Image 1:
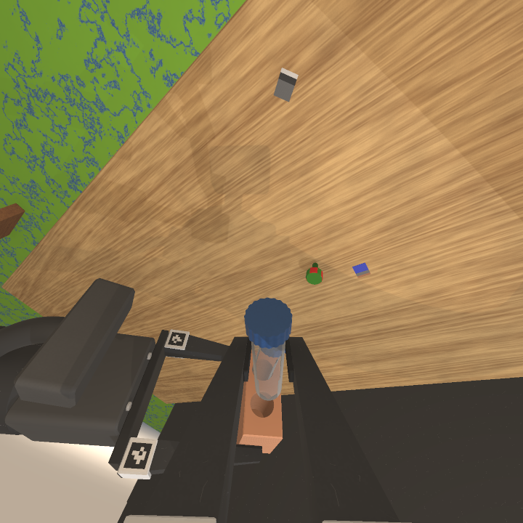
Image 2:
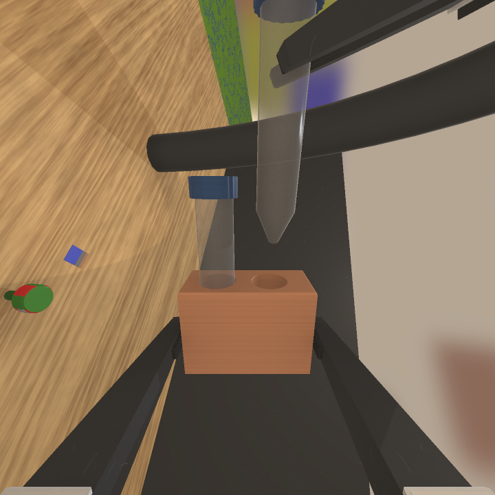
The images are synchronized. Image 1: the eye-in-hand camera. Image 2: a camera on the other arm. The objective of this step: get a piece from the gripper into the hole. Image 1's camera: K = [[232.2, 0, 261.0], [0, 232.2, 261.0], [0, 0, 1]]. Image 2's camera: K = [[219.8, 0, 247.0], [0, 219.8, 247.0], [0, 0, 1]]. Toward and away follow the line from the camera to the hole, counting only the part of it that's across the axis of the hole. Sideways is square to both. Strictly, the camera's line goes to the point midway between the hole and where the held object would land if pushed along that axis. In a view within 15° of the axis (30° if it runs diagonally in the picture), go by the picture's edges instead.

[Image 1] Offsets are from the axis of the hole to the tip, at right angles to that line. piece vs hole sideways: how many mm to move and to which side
1.3 mm, left
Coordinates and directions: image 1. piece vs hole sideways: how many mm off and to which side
1.3 mm, right
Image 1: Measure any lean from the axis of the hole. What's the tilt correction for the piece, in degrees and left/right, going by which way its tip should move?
10° left
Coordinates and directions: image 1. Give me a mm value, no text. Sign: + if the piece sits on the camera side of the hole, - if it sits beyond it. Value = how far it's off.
0.9
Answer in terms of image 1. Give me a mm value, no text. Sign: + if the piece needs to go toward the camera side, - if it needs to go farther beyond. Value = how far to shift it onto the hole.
-0.9
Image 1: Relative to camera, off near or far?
Near
